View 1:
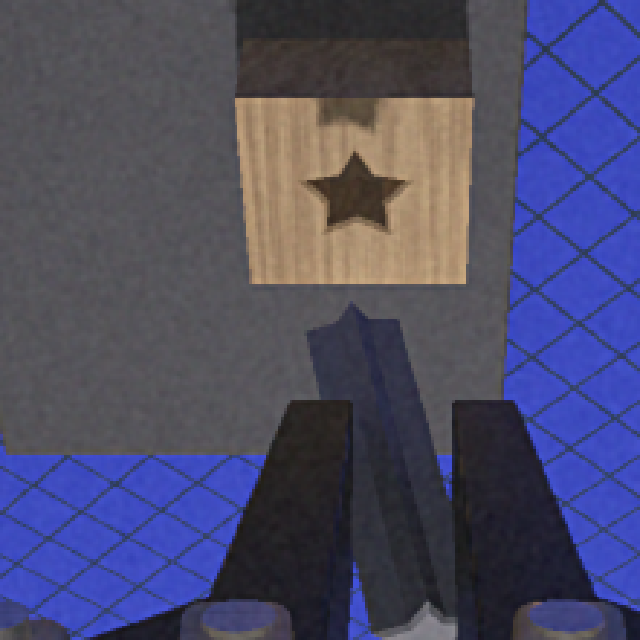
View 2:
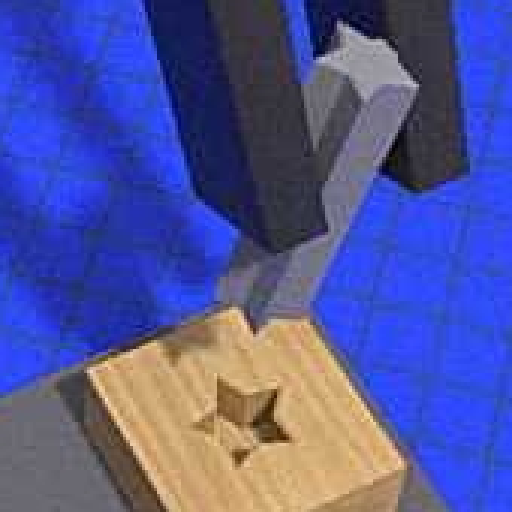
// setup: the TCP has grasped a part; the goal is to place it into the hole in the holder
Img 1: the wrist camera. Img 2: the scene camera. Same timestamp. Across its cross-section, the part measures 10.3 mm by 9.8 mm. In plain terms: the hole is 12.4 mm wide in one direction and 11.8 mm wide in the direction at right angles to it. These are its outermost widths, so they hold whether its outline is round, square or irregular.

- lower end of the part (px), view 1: [351, 332]
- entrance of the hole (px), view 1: [356, 196]
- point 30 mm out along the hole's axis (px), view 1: [349, 364]
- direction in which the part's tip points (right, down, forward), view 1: [-0.20, -0.68, 0.71]
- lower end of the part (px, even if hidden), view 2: [257, 300]
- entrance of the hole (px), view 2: [243, 417]
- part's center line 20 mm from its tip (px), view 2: [309, 187]
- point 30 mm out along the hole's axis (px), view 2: [260, 275]
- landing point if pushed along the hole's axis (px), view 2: [243, 416]
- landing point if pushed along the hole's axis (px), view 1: [356, 195]
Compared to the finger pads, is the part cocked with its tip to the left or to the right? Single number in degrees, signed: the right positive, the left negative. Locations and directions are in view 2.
-11.5
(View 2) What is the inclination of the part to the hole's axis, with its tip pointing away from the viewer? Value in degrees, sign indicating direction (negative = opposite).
-4.0
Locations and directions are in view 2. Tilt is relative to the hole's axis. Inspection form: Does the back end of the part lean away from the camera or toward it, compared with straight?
The back end leans 4.0° away from the camera.
